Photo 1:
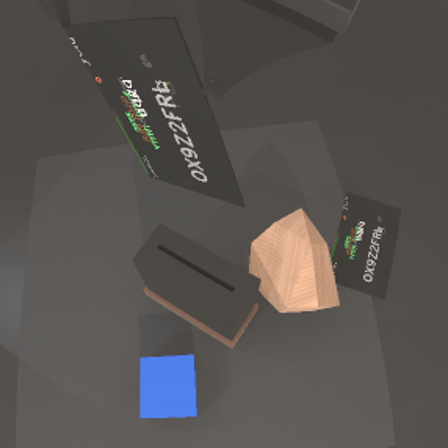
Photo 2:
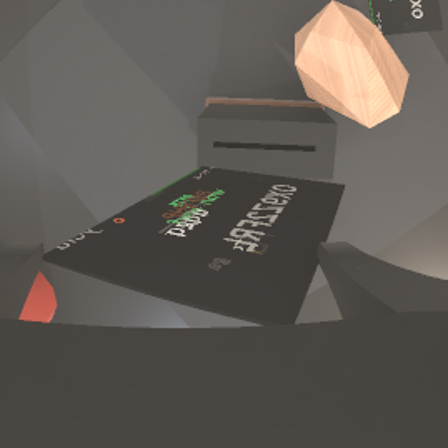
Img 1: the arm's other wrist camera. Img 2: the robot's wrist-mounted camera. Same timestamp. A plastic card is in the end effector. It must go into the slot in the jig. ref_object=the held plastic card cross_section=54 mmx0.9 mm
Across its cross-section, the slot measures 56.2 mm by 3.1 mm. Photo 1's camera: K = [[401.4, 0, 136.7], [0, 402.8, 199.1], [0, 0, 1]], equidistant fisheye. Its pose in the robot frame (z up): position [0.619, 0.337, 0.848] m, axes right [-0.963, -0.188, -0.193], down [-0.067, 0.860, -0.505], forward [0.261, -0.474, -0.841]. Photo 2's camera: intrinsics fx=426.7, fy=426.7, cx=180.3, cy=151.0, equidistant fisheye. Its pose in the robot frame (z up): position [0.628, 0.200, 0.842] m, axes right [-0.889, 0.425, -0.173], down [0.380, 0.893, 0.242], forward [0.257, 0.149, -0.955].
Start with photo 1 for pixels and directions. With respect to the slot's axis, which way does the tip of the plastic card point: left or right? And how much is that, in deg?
right, 11.6°

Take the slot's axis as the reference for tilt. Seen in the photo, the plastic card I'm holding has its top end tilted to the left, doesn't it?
Yes

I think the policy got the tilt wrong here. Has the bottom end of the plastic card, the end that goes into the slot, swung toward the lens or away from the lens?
toward

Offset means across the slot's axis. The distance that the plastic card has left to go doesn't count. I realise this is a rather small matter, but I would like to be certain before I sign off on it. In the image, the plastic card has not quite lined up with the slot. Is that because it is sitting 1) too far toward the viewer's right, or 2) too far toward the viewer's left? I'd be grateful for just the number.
1

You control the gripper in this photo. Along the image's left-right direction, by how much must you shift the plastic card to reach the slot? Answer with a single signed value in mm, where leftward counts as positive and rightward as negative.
+6 mm

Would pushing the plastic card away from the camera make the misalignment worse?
Yes

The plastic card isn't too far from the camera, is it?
Yes, it is.
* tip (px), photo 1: x=193, y=190
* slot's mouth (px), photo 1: x=194, y=267
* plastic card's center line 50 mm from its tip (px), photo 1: x=152, y=103
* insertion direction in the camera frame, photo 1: [0.19, 0.51, 0.84]
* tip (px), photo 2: x=270, y=176
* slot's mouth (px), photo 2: x=264, y=146
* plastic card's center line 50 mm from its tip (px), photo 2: x=219, y=225
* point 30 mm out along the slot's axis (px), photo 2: x=265, y=161

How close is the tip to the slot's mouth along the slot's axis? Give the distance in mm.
Unclear at this size: roughly 71 to 97 mm. A closer look would settle it.
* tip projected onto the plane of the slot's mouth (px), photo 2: x=266, y=132
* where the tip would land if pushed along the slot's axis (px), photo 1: x=202, y=257
